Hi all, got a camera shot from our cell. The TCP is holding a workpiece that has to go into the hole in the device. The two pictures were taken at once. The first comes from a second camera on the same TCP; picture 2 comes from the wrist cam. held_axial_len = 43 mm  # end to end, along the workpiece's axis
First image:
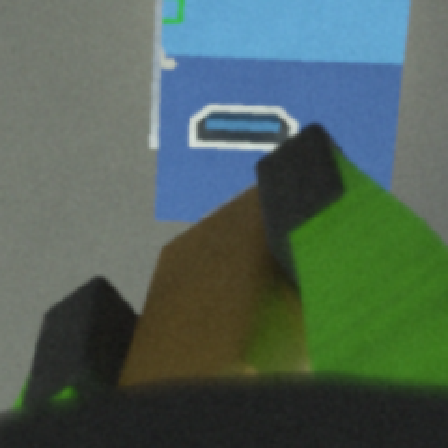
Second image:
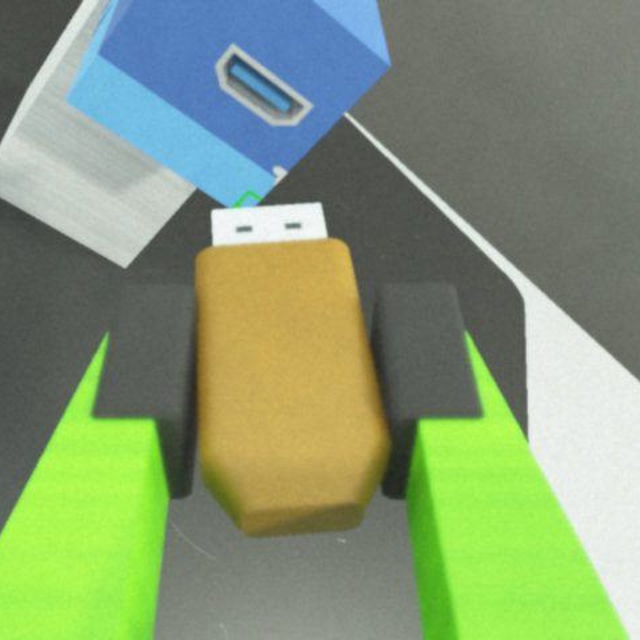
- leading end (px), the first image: (241, 209)
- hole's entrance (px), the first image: (243, 127)
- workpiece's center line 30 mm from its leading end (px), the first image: (222, 334)
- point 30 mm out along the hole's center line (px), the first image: (256, 207)
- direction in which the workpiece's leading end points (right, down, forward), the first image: [0.10, -0.27, 0.96]
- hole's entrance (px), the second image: (260, 91)
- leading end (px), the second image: (266, 219)
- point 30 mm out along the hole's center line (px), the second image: (256, 200)
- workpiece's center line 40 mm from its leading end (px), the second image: (298, 491)
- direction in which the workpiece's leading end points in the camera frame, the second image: [-0.07, -0.74, 0.67]
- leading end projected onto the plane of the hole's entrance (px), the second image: (269, 100)
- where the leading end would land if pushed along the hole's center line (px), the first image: (230, 124)

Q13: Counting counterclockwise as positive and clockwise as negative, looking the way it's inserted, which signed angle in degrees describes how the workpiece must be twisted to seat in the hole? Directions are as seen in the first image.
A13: -40°

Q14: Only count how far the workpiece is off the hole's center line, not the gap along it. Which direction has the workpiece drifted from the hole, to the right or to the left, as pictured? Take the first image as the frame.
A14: It has drifted to the left.

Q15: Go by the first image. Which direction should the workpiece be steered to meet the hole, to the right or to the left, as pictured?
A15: It should be steered to the right.

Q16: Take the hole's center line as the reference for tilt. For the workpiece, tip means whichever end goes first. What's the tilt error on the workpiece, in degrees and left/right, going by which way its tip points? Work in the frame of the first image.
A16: 6° right

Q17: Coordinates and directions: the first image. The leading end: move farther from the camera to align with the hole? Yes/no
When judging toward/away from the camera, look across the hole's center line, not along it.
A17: yes

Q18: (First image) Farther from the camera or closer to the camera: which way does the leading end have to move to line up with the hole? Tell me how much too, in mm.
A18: farther, 1 mm

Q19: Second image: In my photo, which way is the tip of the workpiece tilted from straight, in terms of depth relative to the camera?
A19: Toward the camera

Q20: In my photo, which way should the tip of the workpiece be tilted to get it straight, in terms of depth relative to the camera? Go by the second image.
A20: Away from the camera
